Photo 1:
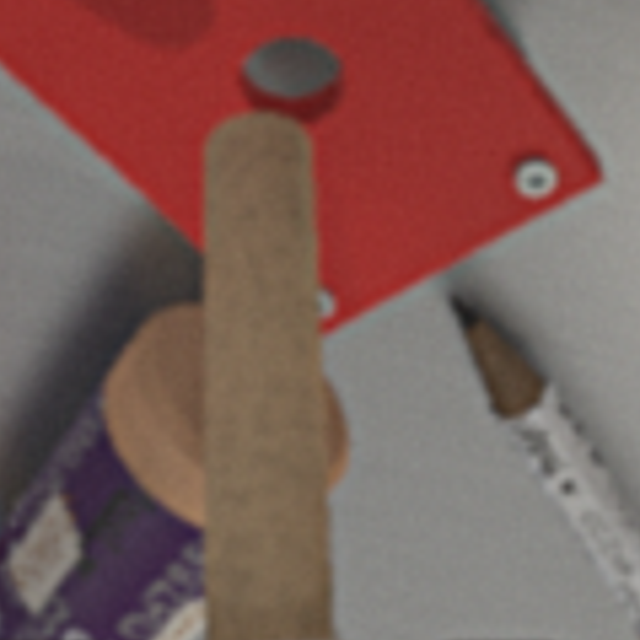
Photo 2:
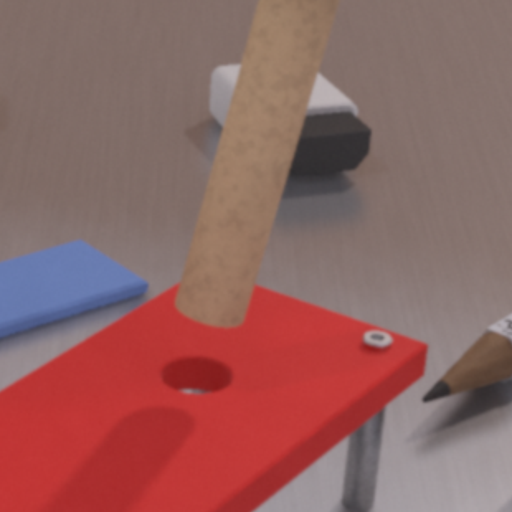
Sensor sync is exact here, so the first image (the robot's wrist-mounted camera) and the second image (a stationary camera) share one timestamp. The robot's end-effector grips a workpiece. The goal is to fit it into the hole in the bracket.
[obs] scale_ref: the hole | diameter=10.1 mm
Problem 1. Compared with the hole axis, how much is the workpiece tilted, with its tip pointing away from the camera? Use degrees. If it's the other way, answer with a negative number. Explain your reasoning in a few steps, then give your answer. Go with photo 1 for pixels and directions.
If it were straight, the workpiece would be seen about 34° from end-on
It's seen about 47° from end-on
Its tail end leans 47 - 34 = 13° farther from the camera, so its tip points closer to the camera
Answer: -13
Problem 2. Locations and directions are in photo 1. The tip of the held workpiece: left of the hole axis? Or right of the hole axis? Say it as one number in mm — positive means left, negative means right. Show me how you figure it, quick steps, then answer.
Tip at (258, 149), hole at (292, 82)
Gap along the axis ≈ 11.5 mm
Pushed straight in, it lands at (259, 83)
Its miss has a component of 33.4 px left
Scale that way ≈ 10.37 px/mm
Offset = 33.4 / 10.37 = 3.2 mm
Answer: 3.2
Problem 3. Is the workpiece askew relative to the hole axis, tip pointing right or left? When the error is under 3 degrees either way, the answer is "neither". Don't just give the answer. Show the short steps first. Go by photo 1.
Tip at (258, 149)
30 mm back along its center line: (264, 429)
If it were straight, that would be at (255, 375)
The difference has a component of 8.6 px right
At about 13.03 px/mm, that's 8.6 / 13.03 = 0.7 mm
Its tail end leans asin(0.7 / 30) = 1° that way, so its tip points left
Answer: neither
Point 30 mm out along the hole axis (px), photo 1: (296, 275)
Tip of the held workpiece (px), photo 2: (209, 311)
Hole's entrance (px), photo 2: (196, 374)
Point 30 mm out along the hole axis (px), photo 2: (208, 174)
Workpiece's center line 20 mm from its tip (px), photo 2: (249, 172)
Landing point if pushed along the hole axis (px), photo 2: (204, 385)
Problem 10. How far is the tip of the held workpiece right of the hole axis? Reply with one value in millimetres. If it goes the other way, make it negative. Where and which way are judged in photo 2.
1.2
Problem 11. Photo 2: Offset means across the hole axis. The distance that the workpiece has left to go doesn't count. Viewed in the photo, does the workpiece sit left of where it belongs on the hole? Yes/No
No
